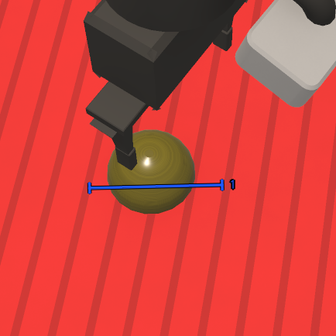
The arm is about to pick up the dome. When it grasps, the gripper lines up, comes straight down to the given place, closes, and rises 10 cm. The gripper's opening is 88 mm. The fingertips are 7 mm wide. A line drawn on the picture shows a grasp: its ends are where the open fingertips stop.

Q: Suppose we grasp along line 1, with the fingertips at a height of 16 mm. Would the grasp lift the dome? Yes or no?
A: No
